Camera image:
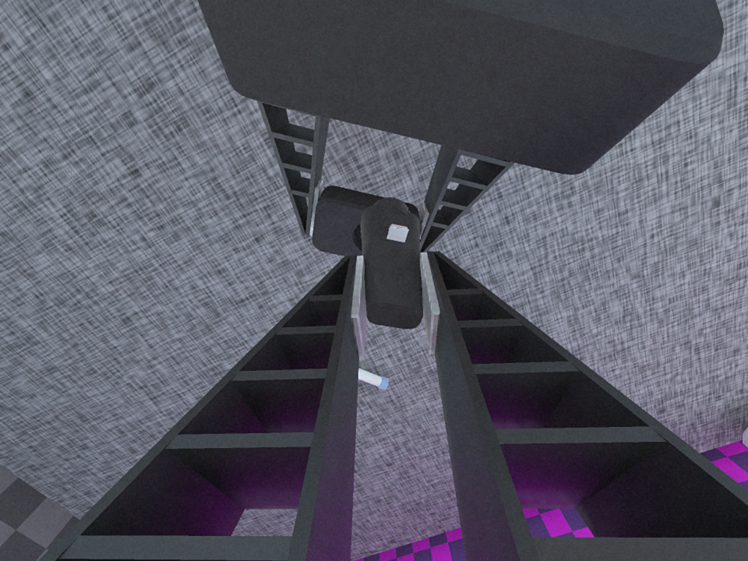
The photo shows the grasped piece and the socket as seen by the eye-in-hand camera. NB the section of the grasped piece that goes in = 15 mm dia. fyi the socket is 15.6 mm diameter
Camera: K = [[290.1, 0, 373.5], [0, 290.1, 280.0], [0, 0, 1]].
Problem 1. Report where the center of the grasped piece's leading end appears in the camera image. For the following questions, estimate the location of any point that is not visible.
(389, 215)
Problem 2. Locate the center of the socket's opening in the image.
(370, 237)
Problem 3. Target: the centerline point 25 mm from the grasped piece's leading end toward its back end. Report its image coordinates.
(391, 254)
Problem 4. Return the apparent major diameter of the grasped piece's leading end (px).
39
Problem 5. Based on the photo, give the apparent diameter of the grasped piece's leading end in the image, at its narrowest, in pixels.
35
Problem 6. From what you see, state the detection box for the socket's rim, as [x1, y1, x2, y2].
[352, 221, 388, 252]
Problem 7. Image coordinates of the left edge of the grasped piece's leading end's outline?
(370, 215)
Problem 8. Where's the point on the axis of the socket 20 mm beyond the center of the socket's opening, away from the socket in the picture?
(369, 263)
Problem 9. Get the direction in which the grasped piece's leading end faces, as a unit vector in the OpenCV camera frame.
[0.01, -0.64, 0.77]
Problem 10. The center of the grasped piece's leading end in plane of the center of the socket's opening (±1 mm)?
no
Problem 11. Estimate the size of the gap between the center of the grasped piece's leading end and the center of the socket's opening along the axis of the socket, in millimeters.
13.0
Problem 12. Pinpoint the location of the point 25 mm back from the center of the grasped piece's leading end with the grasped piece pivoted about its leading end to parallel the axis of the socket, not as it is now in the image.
(391, 251)
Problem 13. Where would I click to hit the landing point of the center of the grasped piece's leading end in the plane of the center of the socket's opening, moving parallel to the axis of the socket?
(388, 201)
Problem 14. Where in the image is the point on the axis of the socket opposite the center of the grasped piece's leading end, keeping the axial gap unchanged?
(369, 253)
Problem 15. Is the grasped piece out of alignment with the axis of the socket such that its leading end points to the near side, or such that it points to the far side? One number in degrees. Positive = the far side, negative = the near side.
-2
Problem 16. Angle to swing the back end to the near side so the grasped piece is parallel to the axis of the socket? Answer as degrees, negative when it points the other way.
+2
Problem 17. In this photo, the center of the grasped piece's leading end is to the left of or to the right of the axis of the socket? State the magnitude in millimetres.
7.4 mm right
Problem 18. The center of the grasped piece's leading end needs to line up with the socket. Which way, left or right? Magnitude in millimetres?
7.4 mm left
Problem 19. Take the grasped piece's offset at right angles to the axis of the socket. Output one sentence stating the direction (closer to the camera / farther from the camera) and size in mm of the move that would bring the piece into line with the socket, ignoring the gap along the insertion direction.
Move it 16.4 mm farther from the camera.
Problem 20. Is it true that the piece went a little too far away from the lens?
No
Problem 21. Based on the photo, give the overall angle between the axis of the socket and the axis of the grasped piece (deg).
2
